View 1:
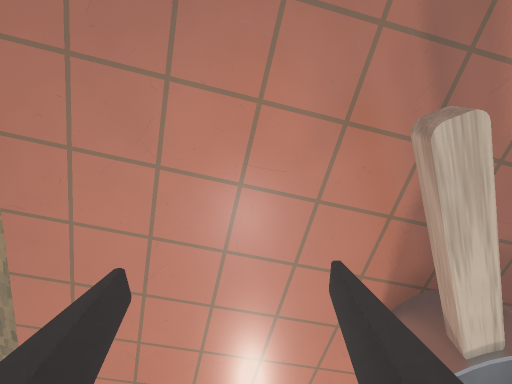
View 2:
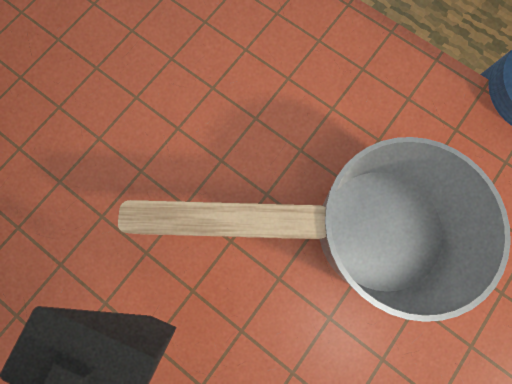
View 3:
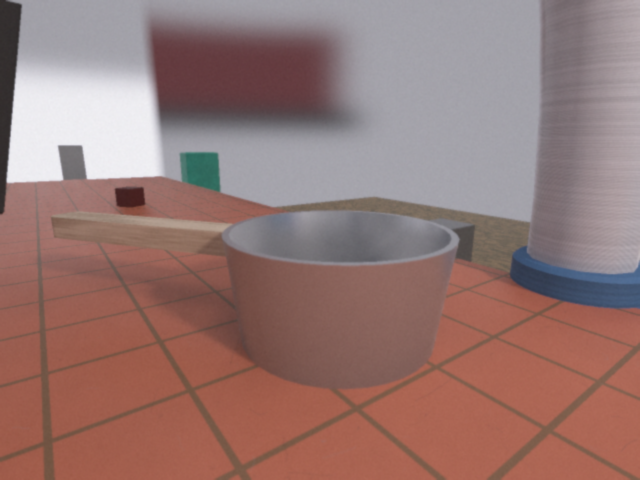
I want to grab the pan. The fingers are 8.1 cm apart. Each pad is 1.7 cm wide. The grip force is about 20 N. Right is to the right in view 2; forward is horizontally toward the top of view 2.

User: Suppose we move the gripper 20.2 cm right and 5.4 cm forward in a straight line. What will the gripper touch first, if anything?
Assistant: Nothing
